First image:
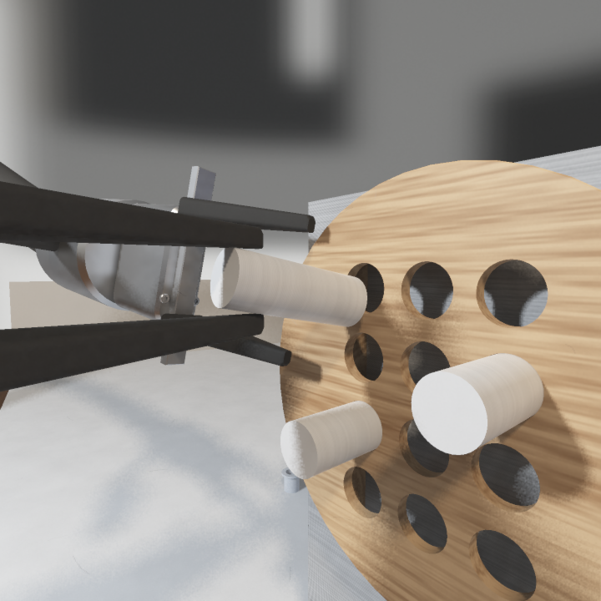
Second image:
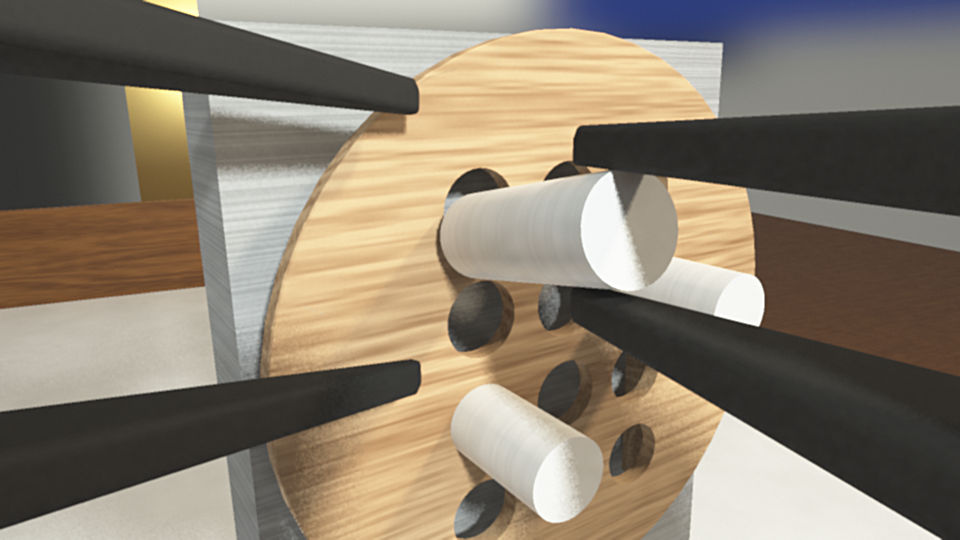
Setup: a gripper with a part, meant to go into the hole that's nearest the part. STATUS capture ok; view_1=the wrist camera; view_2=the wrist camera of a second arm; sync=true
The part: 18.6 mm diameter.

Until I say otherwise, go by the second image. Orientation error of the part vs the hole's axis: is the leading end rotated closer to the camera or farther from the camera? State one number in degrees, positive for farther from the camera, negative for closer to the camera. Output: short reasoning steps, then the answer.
Leading end at (479, 235)
50 mm back along its center line: (629, 229)
If it were straight, that would be at (652, 285)
The difference has a component of 31.7 px closer to the camera
At about 4.45 px/mm, that's 31.7 / 4.45 = 7.1 mm
Its back end leans asin(7.1 / 50) = 8° that way, so its leading end points farther from the camera
Final answer: 8

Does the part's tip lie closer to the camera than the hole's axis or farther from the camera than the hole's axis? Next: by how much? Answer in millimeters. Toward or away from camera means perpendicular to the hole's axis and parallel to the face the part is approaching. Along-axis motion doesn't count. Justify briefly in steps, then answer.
The second image: leading end at (479, 235), hole at (479, 209)
The first image: leading end at (348, 301), hole at (363, 288)
Let g be the gap along the axis, d the offset away from the second image's camera, and s the offset downward in the second image
s ≈ 5.6 mm
In the second image it looks 1.1 mm out along the axis: 0.56 g + 0.83 d - 0.03 s = 1.1
In the first image it looks 5.6 mm out along the axis: 0.65 g - 0.71 d + 0.28 s = 5.6
Solving: g = 4.5 mm, d = -1.5 mm
Final answer: 1.5 mm closer

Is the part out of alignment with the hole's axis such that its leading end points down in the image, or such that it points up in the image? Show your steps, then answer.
Leading end at (479, 235)
50 mm back along its center line: (629, 229)
If it were straight, that would be at (652, 285)
The difference has a component of 48.4 px up in the image
At about 6.51 px/mm, that's 48.4 / 6.51 = 7.4 mm
Its back end leans asin(7.4 / 50) = 9° that way, so its leading end points down in the image
Final answer: Down

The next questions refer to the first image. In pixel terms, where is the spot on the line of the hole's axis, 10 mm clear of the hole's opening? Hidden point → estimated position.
(344, 289)

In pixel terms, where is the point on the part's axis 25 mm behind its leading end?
(293, 290)

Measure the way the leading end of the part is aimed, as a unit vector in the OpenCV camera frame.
[0.80, 0.15, 0.59]

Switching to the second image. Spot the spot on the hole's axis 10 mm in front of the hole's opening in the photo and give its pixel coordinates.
(505, 215)

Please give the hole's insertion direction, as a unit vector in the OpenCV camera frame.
[-0.55, -0.20, 0.82]

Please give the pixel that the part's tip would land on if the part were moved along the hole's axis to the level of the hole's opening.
(468, 232)

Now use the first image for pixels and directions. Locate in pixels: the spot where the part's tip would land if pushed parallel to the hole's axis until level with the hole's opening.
(356, 301)

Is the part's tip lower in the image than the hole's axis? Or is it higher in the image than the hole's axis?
Lower

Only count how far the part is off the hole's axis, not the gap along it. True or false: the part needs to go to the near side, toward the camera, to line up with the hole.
True

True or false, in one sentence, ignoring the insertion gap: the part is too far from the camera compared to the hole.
True, it is too far from the camera.
